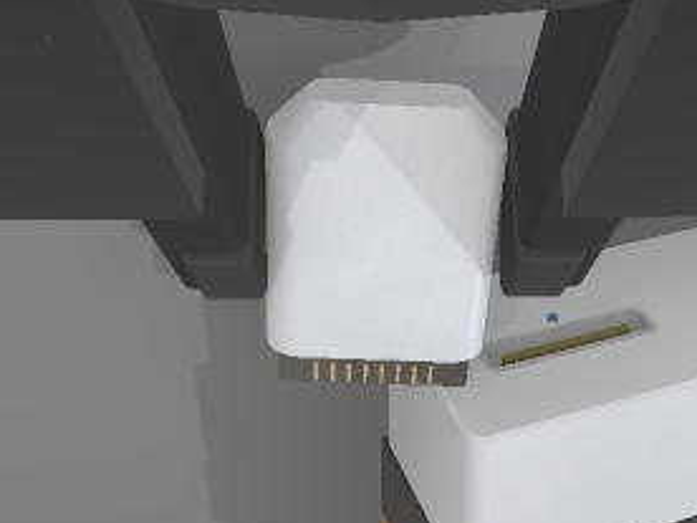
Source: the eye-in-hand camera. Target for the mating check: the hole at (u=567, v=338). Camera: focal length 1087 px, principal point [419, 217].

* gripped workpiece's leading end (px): [372, 373]
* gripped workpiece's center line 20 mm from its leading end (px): [379, 268]
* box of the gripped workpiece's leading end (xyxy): [278, 360, 466, 387]
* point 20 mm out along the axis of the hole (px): [579, 236]
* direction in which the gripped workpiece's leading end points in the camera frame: [-0.07, 0.84, 0.54]
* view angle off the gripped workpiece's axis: 49.1 degrees
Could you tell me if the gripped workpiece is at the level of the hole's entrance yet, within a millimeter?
yes
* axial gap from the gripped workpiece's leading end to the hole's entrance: 1 mm
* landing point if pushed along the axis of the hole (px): [372, 378]
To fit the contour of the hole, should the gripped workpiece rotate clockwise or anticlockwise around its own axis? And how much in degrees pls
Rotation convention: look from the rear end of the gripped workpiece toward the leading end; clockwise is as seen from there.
20.1 degrees anticlockwise
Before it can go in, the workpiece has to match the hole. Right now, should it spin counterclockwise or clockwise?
counterclockwise
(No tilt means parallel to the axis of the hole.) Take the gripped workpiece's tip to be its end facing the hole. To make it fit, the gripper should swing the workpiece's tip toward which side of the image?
Right
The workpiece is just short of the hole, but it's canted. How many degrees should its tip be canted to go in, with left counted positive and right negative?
-3.3°
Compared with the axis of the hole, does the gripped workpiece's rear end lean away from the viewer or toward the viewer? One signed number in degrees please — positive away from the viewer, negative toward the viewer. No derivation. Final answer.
0.5
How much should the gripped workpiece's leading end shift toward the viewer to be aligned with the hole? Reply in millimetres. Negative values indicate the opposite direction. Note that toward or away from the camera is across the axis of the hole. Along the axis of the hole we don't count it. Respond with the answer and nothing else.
-13
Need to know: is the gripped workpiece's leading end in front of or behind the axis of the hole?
in front
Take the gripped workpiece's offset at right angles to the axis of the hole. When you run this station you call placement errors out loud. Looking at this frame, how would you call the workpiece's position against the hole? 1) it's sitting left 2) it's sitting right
1
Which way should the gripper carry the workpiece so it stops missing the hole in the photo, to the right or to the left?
It should carry it to the right.
